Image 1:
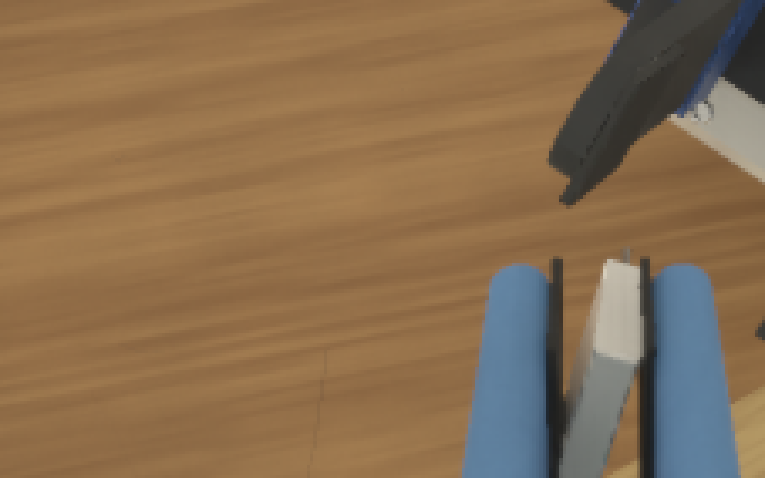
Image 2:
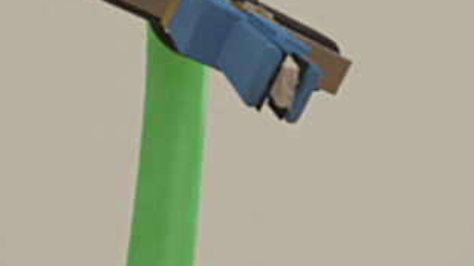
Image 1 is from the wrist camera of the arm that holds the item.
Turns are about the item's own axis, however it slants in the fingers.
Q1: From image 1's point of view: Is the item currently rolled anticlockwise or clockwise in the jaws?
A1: Clockwise

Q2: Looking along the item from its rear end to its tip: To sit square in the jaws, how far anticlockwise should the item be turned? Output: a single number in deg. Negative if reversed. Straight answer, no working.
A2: +16.6

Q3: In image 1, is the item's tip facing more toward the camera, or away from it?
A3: Away

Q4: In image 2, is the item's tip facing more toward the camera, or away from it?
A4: Toward
